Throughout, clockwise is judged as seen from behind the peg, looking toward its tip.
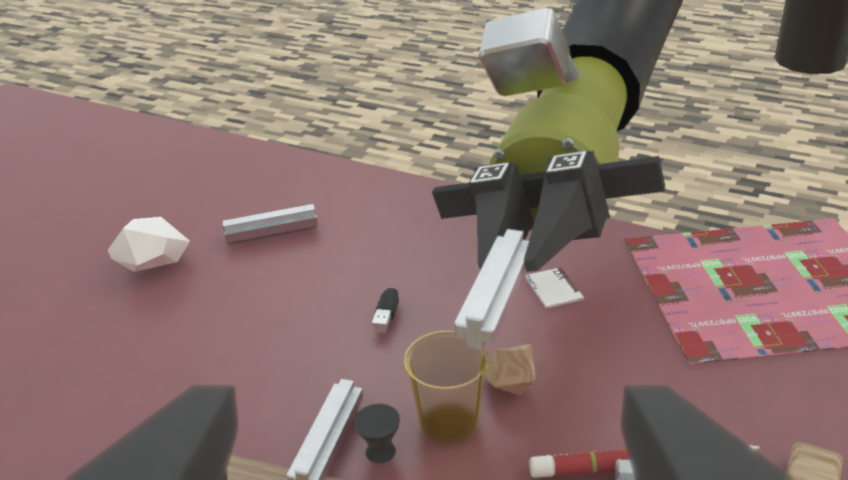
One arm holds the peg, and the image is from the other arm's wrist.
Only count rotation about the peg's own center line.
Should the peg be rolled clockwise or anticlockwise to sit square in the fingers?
Clockwise
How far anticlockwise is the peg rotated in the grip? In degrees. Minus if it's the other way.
+17
